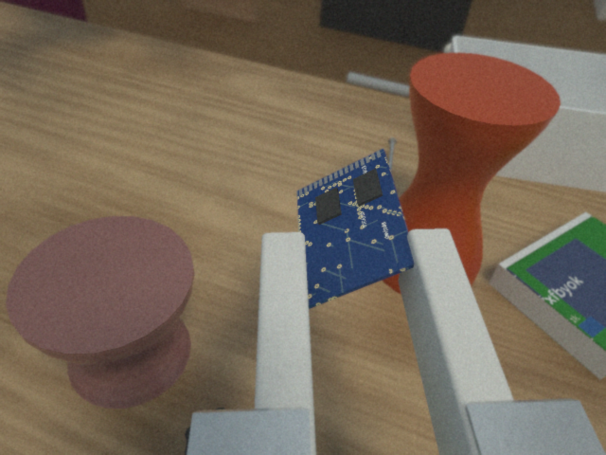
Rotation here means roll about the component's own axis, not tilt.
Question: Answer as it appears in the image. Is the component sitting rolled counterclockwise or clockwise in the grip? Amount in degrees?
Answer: counterclockwise, 30.7 degrees
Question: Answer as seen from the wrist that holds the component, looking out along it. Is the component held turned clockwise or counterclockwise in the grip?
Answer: counterclockwise
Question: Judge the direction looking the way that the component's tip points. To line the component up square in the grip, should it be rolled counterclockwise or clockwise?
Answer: clockwise
